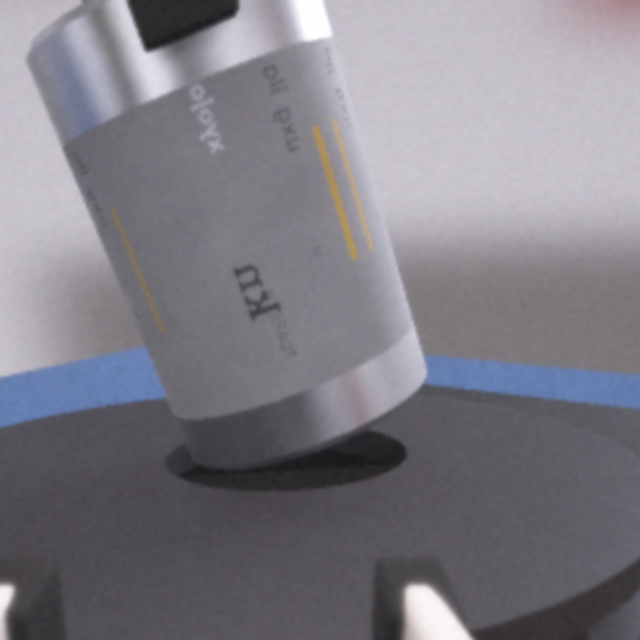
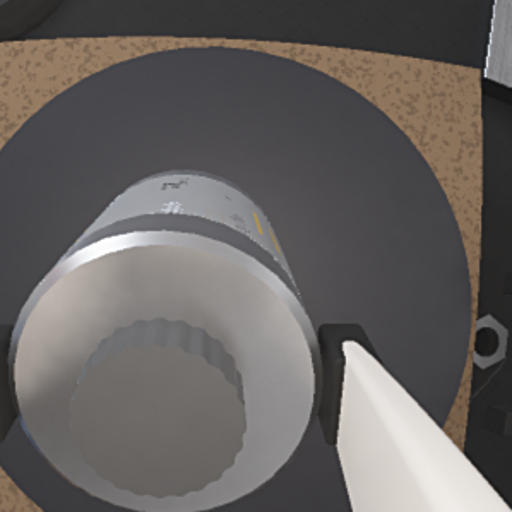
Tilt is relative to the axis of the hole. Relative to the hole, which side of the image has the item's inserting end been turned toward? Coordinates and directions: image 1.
Right
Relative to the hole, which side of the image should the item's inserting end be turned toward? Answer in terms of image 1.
Left
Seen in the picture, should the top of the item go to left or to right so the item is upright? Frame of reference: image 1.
right
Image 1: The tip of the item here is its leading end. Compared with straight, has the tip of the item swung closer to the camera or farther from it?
farther
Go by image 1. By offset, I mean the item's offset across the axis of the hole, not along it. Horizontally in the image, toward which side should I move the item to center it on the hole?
The left.
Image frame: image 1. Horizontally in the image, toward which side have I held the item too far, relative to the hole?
The right.
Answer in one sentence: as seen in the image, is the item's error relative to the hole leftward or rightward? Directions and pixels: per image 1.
Its error is rightward.
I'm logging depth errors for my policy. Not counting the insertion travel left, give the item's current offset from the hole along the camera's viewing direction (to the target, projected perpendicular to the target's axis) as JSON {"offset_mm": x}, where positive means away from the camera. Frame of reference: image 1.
{"offset_mm": -7.5}
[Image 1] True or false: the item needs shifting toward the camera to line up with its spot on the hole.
False
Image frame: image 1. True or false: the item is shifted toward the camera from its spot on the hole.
True
